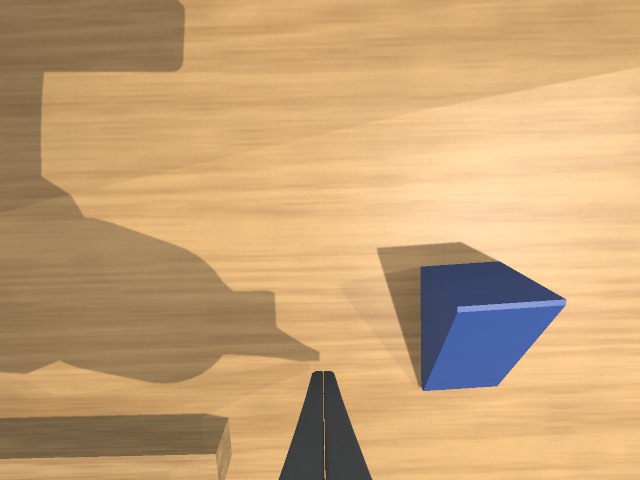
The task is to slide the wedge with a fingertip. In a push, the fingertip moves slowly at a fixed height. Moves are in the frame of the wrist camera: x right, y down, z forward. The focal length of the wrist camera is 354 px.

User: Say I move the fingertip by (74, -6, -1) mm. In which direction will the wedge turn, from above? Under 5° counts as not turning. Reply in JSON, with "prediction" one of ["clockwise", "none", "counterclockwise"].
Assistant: {"prediction": "counterclockwise"}

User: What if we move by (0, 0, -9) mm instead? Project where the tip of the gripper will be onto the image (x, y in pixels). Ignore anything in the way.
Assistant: (323, 383)
